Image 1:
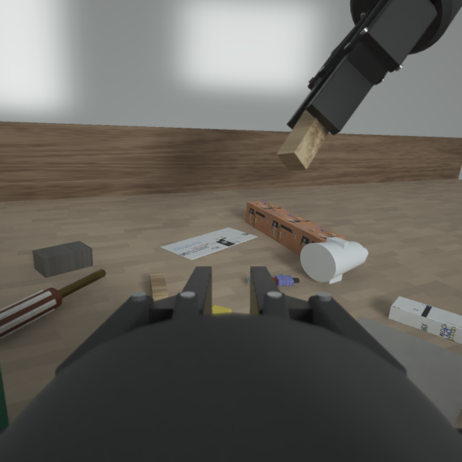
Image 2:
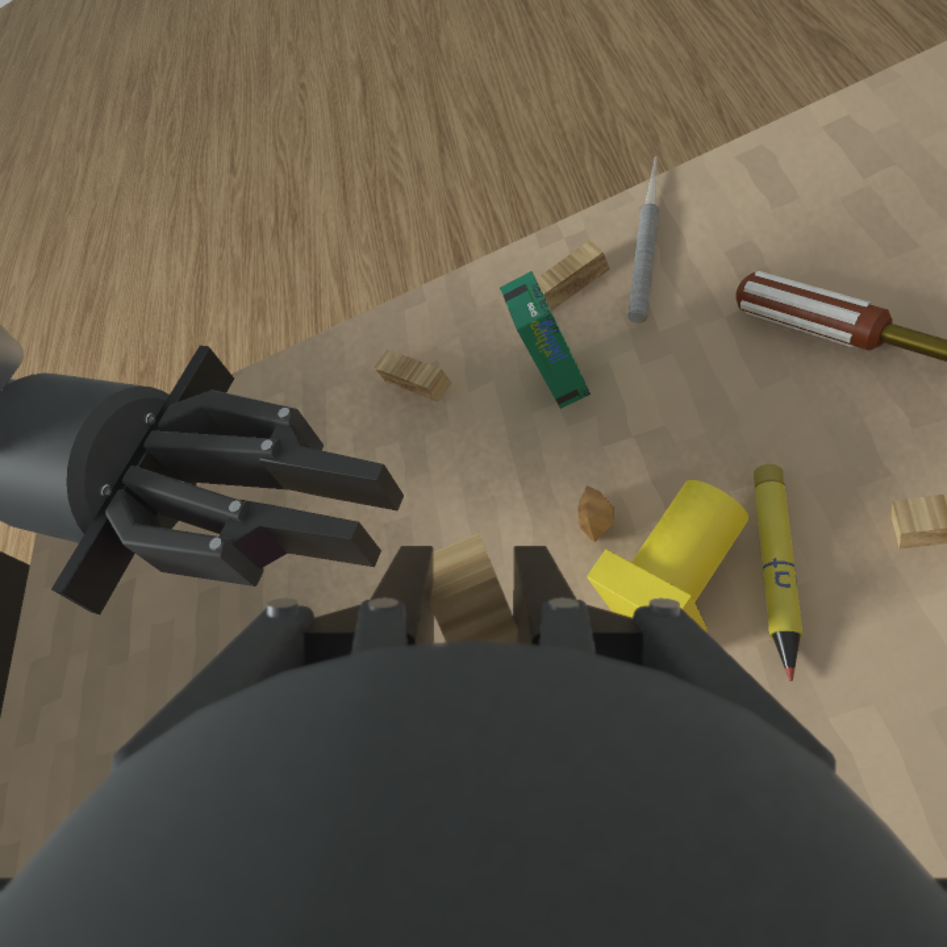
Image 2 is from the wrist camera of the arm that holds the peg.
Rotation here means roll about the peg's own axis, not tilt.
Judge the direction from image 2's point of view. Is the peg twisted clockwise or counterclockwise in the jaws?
Counterclockwise
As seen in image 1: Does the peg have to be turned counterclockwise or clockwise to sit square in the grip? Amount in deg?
22° counterclockwise
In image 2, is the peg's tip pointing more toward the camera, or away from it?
Away
